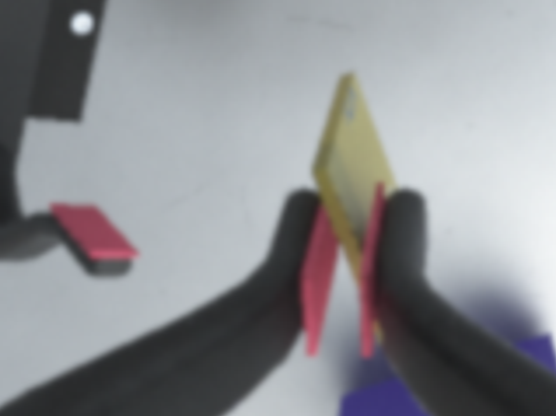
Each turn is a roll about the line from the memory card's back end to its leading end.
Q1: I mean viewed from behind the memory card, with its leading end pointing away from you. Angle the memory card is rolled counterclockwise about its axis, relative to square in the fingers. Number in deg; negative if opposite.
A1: 17

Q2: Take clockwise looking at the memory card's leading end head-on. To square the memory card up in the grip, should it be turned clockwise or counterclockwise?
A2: Counterclockwise

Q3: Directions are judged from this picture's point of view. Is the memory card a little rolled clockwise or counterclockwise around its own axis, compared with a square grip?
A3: Counterclockwise

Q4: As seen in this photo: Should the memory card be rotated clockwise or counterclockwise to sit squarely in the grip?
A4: Clockwise
